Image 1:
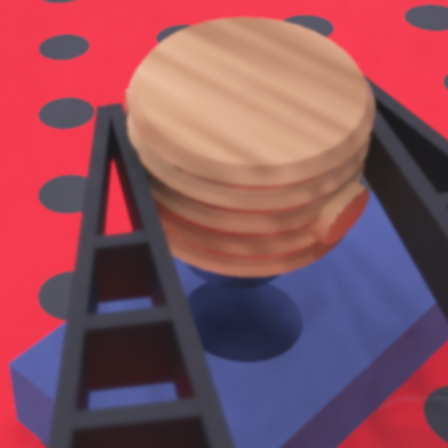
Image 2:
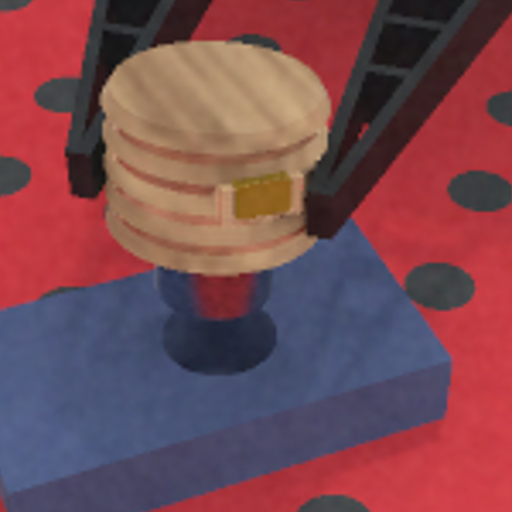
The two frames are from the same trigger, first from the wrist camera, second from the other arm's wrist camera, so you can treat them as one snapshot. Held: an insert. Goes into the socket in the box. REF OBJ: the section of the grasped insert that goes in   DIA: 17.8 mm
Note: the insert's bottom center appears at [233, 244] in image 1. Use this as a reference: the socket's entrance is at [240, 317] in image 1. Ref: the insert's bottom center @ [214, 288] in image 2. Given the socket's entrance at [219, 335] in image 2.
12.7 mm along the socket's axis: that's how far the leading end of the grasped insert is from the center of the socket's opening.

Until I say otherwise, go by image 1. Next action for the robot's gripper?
Swing the insert's top 2 degrees left and 9 degrees to the far side, pivoting on its bottom. Shift the insert 1 mm right and 3 mm to the near side. Then slide it straight in.
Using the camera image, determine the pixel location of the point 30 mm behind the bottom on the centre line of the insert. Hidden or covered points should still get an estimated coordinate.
[247, 102]
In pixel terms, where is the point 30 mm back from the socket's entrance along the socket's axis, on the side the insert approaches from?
[245, 167]
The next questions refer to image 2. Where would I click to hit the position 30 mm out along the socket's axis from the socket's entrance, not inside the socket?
[213, 183]
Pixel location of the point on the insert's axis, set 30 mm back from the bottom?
[216, 105]
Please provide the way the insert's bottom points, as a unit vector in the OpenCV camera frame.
[-0.07, 0.77, 0.63]
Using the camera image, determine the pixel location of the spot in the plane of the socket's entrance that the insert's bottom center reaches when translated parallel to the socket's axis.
[217, 349]
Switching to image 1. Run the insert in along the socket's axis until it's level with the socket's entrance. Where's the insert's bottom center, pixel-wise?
[232, 303]
